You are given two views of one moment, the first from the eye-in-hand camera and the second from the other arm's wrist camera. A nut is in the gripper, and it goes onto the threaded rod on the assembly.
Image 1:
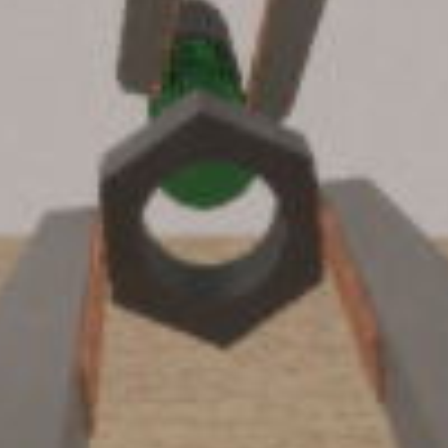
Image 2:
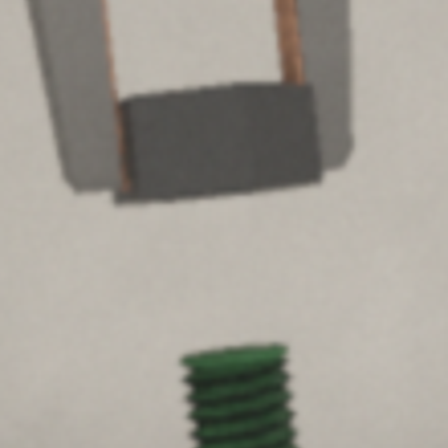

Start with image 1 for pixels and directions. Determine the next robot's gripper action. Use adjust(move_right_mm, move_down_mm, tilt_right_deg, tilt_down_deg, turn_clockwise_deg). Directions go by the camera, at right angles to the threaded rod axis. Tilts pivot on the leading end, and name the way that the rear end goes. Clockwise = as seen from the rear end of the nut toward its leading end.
adjust(0.2, 0.0, 0, 0, 0)
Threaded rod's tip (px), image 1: [204, 158]
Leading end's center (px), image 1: [208, 200]
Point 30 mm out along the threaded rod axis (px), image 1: [217, 245]
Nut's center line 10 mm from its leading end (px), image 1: [212, 231]
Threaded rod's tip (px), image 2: [233, 350]
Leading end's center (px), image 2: [217, 195]
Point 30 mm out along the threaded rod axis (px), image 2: [199, 59]
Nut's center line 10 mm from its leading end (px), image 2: [206, 98]
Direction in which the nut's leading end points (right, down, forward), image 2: [0.11, 0.99, 0.07]
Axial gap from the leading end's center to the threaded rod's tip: 16 mm
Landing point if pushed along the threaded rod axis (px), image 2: [235, 350]
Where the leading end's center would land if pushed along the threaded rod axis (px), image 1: [202, 158]
